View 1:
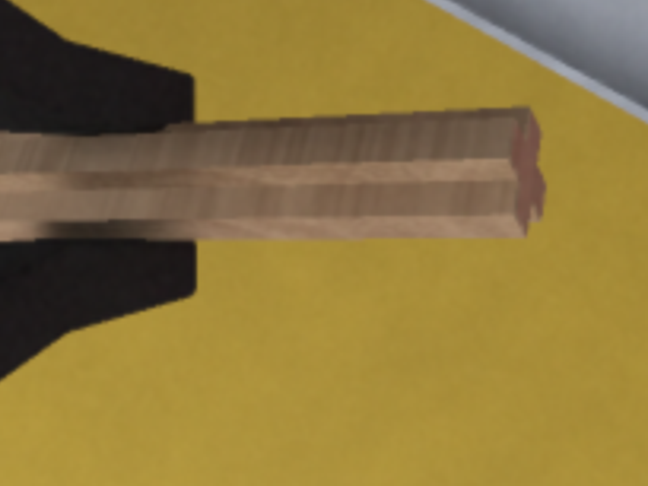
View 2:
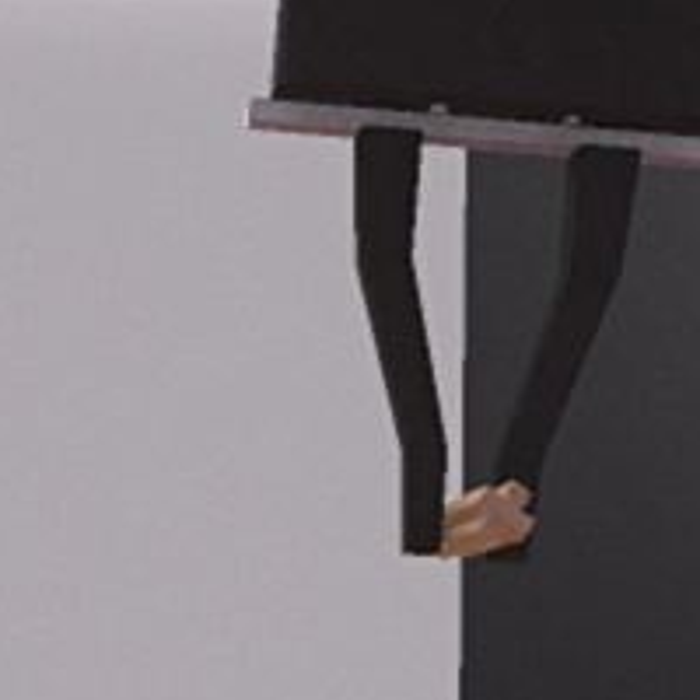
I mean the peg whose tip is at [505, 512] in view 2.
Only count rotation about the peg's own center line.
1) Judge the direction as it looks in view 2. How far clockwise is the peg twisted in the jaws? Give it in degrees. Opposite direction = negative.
31

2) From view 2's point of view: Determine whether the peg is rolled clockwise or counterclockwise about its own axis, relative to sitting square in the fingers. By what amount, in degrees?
31° clockwise

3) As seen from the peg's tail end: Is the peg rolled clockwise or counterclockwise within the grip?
counterclockwise
